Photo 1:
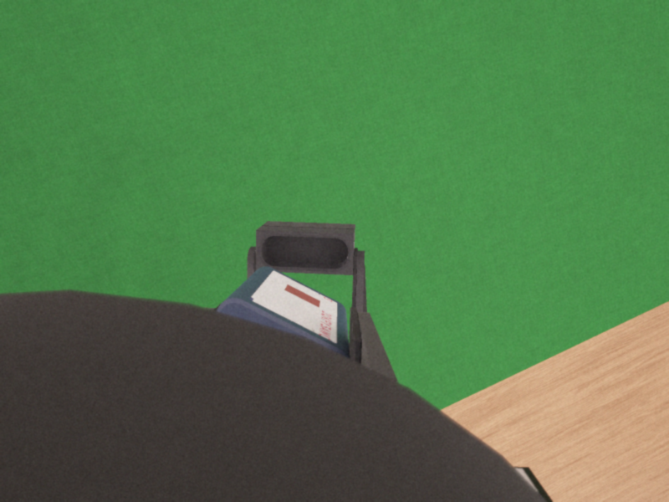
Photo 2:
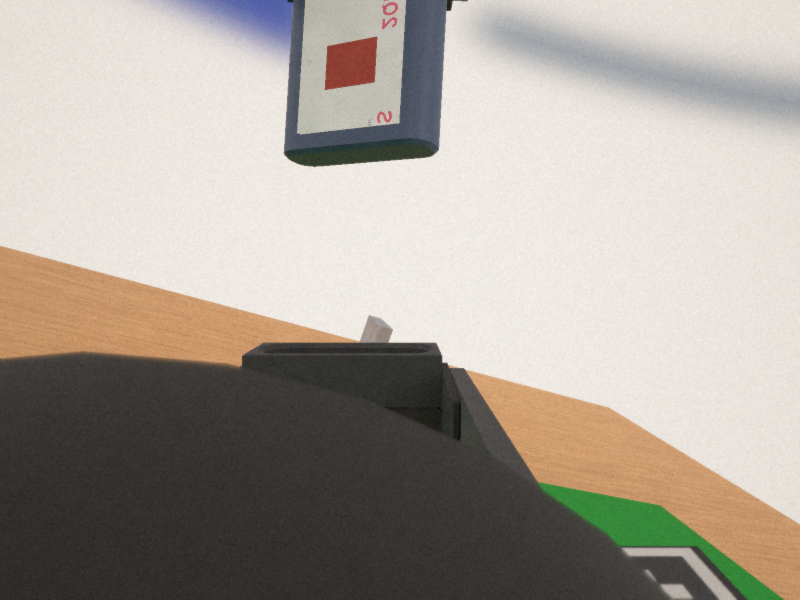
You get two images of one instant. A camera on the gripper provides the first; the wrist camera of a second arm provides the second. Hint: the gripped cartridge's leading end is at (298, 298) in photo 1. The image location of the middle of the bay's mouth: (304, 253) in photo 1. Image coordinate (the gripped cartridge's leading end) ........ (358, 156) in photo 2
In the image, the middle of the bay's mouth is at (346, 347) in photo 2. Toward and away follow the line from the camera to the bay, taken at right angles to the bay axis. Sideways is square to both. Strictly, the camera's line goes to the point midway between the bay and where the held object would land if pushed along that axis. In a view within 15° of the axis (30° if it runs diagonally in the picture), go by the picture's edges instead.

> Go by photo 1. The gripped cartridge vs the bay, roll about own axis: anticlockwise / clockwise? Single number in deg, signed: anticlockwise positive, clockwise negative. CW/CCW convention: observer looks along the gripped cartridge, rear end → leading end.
-26
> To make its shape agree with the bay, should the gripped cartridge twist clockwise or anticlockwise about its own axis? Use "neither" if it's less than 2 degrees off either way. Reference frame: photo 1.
Anticlockwise
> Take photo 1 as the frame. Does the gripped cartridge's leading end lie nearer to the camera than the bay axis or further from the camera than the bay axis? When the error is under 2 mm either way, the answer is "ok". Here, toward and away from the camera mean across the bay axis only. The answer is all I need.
Further
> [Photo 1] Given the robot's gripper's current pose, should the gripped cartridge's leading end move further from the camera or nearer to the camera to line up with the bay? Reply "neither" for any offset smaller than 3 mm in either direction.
Nearer
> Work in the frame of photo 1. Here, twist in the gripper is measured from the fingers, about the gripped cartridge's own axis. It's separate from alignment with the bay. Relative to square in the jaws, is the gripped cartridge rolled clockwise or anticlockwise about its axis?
Clockwise
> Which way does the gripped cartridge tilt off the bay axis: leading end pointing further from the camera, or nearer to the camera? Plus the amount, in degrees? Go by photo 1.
7 degrees further
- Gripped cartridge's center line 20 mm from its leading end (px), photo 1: (294, 309)
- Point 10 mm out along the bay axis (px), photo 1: (301, 257)
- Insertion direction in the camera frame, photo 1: [0.06, -0.22, 0.97]
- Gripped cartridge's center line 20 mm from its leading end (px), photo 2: (362, 82)
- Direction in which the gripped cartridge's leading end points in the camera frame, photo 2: [-0.05, 1.00, -0.03]
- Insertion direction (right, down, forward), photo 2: [0.00, 1.00, 0.07]
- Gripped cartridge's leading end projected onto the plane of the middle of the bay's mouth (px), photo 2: (359, 352)
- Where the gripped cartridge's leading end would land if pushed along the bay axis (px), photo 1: (312, 267)
